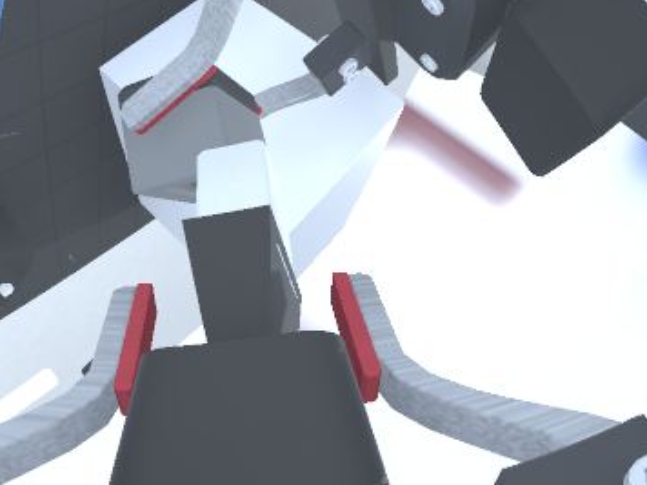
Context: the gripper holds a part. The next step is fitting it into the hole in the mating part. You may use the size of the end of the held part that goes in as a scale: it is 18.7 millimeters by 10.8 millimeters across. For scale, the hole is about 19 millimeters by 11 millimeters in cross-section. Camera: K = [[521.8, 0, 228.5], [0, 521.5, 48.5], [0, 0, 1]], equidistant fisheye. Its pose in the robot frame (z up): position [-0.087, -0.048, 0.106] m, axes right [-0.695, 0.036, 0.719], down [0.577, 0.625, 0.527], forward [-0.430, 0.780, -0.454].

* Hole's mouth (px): [209, 187]
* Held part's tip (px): [243, 180]
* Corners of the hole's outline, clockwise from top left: [167, 190], [215, 176], [246, 185], [204, 196]
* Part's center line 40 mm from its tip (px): [259, 425]
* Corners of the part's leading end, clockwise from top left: [197, 151], [263, 138], [283, 205], [227, 215]
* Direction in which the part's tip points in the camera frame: [-0.03, -0.59, 0.81]
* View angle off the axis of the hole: 80°
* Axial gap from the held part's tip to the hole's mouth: 5 mm
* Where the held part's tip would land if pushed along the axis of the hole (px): [236, 149]
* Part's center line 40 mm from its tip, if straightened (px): [298, 415]
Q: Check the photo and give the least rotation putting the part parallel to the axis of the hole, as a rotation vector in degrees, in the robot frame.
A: [-22, -9, 18]
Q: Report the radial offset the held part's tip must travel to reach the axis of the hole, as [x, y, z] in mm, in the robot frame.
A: [0.4, 29.1, -8.8]
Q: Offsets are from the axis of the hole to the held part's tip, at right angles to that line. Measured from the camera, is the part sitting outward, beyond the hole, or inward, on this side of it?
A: Inward
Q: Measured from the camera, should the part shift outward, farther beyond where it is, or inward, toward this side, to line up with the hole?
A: Outward
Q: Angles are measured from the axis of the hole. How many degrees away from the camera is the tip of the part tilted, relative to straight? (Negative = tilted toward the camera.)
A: 29°
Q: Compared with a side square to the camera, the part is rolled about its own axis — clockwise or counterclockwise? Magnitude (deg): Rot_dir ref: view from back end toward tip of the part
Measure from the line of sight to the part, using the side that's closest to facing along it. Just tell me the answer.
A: Counterclockwise, 11°
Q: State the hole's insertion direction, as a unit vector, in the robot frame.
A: [-0.54, -0.23, -0.81]
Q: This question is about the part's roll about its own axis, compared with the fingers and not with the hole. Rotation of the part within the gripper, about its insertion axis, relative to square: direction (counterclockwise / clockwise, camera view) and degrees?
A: counterclockwise, 12°
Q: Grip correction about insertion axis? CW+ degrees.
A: +12°
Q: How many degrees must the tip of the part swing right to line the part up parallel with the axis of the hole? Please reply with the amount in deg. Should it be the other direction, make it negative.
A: -8
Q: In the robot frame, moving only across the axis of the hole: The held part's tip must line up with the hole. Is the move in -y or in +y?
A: +y
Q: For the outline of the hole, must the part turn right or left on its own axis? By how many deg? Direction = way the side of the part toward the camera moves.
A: Left, 10°
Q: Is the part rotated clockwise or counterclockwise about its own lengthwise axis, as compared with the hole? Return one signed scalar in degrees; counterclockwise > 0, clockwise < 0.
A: -10
